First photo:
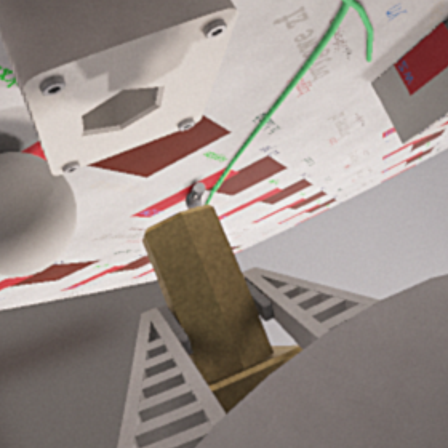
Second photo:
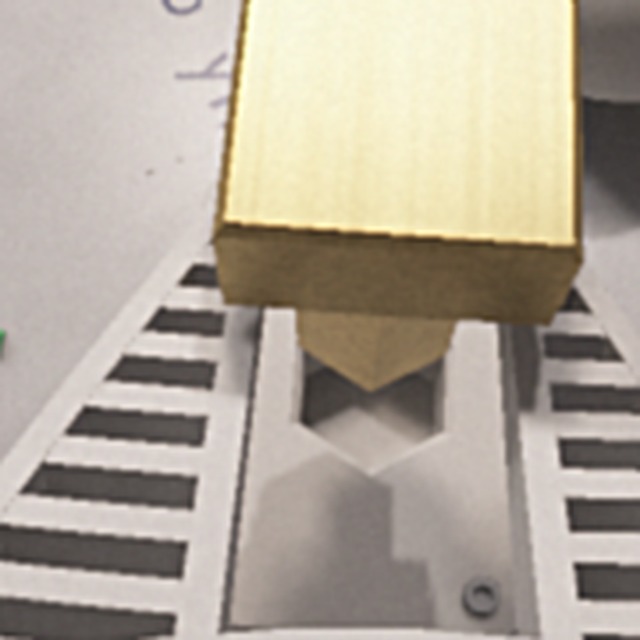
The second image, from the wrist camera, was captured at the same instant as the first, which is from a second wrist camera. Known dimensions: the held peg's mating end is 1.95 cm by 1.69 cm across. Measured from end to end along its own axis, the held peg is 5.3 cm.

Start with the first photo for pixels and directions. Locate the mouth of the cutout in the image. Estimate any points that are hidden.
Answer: (121, 111)
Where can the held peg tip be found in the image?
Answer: (175, 220)
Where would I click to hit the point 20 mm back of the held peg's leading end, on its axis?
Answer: (208, 301)
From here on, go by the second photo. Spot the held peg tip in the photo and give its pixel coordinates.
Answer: (373, 311)
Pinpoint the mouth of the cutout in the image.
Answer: (373, 385)
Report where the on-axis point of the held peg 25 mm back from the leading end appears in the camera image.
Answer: (386, 223)
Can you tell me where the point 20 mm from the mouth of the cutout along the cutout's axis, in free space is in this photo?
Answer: (381, 338)
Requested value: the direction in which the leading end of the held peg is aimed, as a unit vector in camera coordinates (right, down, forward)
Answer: [-0.11, 0.43, 0.90]
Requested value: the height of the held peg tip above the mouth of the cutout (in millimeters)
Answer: 29.1
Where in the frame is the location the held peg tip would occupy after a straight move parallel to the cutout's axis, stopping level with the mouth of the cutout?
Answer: (363, 384)
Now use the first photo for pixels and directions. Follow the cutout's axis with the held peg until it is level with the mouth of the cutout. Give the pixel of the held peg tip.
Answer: (127, 110)
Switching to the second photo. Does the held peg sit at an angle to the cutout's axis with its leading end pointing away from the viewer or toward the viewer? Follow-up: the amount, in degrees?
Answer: 0 degrees
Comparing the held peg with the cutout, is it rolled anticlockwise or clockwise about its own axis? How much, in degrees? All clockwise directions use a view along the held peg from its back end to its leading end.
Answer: 0 degrees
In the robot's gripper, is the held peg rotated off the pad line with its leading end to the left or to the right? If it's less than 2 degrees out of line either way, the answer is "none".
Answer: none
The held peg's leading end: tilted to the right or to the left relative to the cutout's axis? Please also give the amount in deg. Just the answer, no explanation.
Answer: 0 degrees
